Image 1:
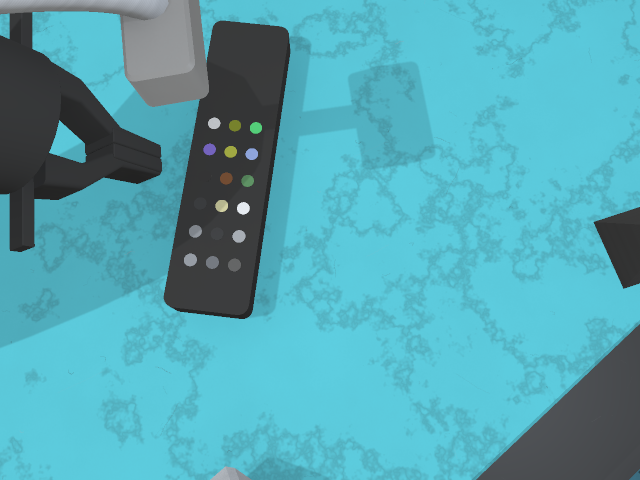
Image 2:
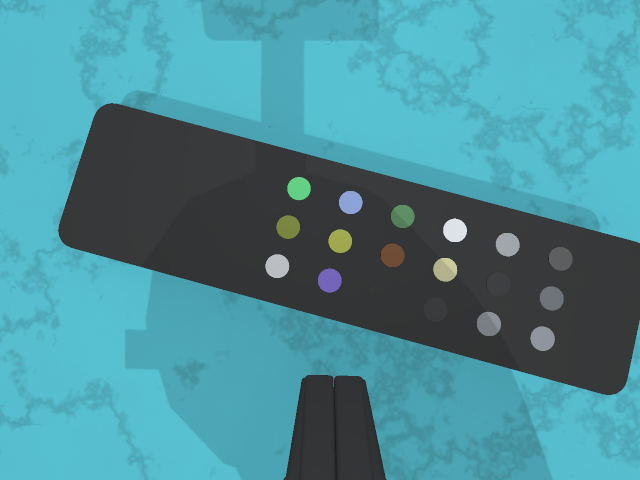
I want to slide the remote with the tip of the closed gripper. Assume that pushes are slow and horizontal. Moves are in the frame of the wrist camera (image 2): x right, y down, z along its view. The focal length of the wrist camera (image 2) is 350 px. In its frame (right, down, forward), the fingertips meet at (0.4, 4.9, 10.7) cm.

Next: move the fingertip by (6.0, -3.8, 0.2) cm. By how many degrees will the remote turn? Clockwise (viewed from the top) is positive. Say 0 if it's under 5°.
-21
